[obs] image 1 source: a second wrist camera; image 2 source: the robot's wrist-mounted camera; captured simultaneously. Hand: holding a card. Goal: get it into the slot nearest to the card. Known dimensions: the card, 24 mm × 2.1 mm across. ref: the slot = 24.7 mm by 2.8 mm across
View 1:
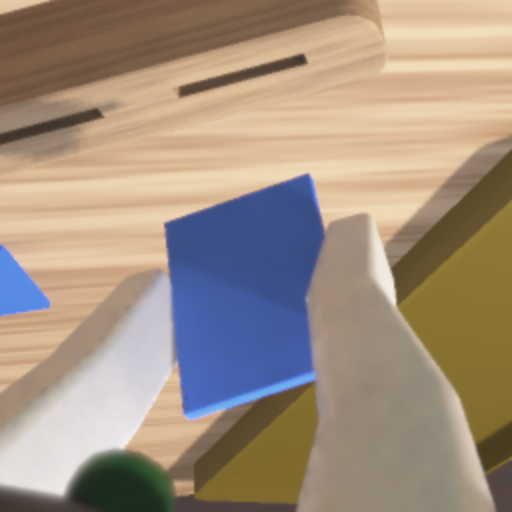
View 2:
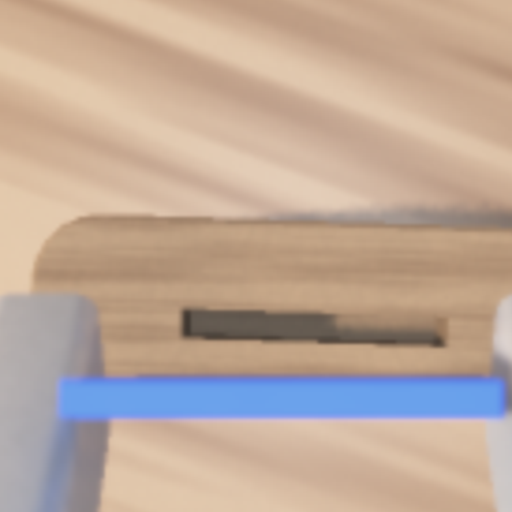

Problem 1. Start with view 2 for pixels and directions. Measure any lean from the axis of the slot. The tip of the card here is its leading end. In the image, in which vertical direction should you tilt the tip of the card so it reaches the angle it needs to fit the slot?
Up

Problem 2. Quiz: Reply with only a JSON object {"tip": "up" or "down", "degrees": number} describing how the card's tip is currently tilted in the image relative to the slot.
{"tip": "down", "degrees": 3}

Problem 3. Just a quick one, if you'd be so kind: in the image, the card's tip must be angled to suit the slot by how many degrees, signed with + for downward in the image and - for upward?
-3°

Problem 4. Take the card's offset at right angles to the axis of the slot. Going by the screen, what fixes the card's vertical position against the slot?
Bring it higher

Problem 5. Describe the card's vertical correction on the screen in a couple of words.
Move it up

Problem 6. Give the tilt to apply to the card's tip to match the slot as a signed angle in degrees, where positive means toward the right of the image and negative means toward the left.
-5°

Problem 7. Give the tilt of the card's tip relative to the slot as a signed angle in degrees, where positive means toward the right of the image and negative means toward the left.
+5°

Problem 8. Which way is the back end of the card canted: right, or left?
It's canted left.

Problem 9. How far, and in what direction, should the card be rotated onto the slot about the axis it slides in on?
2 degrees clockwise

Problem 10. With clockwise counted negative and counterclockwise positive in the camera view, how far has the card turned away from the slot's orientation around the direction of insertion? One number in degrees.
+2°
